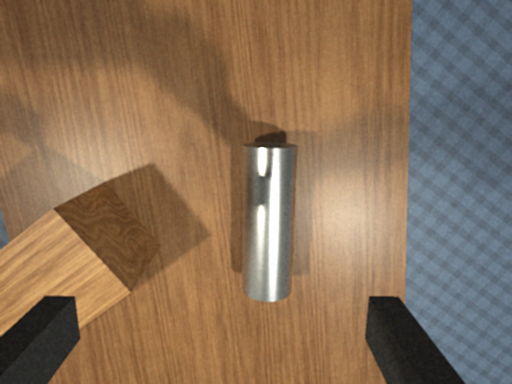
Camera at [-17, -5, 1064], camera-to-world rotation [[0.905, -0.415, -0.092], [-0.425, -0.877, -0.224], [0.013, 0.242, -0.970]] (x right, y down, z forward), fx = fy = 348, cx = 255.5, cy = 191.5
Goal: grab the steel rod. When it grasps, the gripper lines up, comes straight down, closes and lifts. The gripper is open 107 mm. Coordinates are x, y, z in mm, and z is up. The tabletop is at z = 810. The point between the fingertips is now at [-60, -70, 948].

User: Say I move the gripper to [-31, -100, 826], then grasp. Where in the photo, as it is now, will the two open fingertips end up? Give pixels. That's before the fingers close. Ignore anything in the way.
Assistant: [216, 234] and [363, 235]

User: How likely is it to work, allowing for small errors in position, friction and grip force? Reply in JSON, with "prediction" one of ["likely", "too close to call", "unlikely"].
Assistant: {"prediction": "too close to call"}
